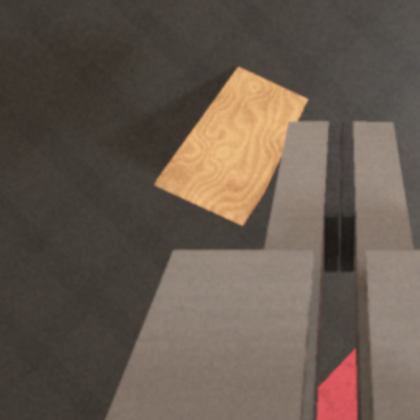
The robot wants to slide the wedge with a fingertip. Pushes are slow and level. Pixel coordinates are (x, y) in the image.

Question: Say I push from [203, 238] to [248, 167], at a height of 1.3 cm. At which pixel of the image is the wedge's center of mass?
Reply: [237, 149]

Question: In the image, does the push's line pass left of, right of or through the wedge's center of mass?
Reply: Right of it

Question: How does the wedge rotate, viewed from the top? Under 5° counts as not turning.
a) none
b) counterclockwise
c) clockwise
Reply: b
